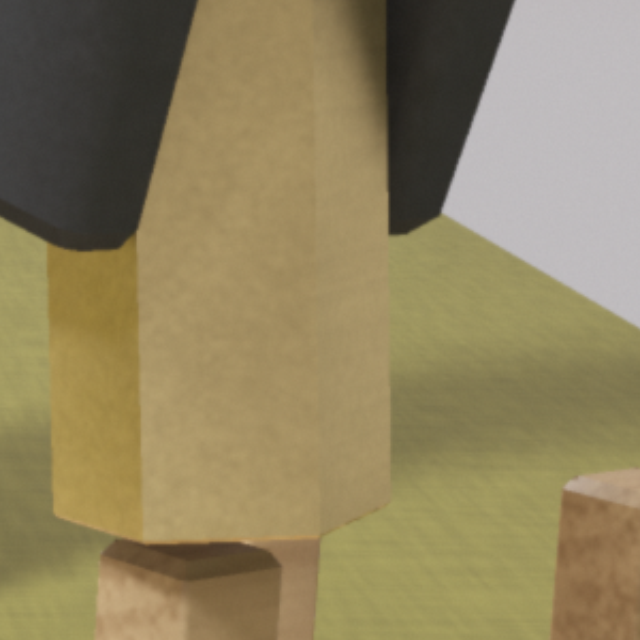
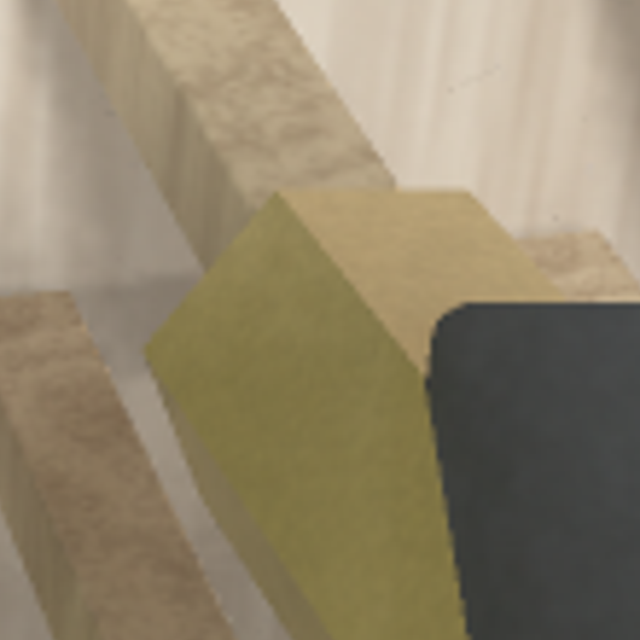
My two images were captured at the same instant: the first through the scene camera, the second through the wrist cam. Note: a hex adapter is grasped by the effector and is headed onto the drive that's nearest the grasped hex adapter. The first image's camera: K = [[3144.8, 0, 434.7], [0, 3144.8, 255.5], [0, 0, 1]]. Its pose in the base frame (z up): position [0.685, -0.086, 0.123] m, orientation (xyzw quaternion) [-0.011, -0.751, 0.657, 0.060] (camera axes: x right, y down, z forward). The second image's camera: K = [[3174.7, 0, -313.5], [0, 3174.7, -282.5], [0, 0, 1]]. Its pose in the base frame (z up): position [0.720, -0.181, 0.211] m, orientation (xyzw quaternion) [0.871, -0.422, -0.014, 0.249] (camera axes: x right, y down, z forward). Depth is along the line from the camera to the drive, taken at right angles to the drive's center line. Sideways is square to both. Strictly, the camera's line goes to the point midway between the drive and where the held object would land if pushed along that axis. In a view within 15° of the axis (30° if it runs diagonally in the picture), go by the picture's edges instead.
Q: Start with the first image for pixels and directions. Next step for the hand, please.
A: Swing the hex adapter's back end 5° right, pivoting on its leading end. Roll it 21° clockwise, as seen from its back end. Shift the hex adapter 2.0 mm left. Then push it straight on.
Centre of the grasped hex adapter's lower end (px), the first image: (223, 511)
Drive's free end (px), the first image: (192, 544)
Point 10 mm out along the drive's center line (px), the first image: (201, 404)
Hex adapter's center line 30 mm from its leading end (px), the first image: (215, 84)
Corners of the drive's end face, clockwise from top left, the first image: (113, 539), (197, 527), (272, 550), (187, 562)
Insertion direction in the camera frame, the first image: [-0.07, 0.99, 0.13]
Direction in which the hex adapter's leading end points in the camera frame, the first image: [0.01, 0.99, 0.12]
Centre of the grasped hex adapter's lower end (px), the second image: (330, 342)
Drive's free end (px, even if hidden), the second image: (336, 290)
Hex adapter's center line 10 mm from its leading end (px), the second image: (409, 446)
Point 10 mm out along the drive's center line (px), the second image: (403, 401)
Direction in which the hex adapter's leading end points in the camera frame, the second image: [-0.25, -0.39, 0.89]
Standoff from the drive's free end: 2.4 mm
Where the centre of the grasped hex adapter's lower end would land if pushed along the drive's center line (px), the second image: (314, 316)
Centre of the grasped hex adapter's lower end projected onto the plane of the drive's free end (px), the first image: (221, 545)
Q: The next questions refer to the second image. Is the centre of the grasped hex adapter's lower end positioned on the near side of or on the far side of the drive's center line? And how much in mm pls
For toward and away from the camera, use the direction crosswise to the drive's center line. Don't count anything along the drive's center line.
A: Far side, 0.9 mm
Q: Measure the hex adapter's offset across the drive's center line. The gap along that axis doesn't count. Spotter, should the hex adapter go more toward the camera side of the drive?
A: Yes
